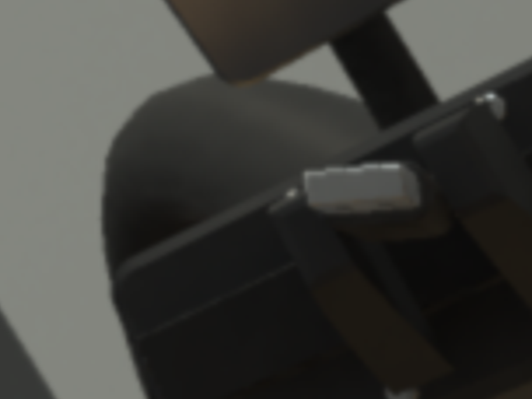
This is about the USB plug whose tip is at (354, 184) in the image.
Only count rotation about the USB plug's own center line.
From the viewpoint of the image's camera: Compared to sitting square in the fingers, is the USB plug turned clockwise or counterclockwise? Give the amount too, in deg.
Clockwise, 22 degrees

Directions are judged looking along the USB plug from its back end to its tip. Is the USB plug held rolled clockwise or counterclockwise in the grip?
Counterclockwise
